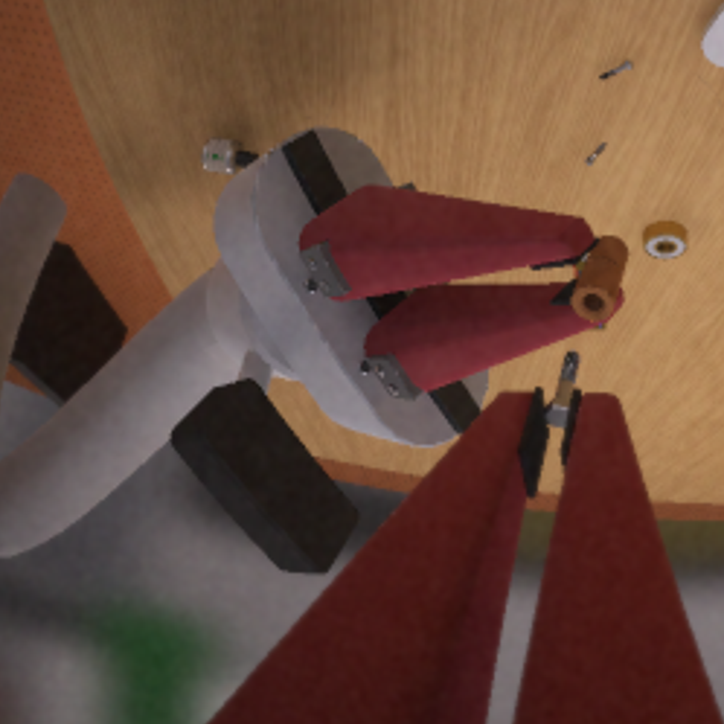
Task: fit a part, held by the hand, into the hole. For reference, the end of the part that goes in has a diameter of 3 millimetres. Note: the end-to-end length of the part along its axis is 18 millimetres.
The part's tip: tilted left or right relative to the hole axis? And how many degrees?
3° left
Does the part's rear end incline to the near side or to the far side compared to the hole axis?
Near side
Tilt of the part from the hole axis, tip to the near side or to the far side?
Far side
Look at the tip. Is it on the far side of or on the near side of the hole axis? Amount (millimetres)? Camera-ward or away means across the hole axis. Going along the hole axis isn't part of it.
1.2 mm to the near side
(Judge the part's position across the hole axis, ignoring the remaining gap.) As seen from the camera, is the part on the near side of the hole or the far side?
near
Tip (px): (572, 356)
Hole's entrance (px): (592, 304)
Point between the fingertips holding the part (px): (561, 411)
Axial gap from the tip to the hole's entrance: 20.1 mm
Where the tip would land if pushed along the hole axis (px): (592, 299)
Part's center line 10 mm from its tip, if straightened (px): (561, 390)
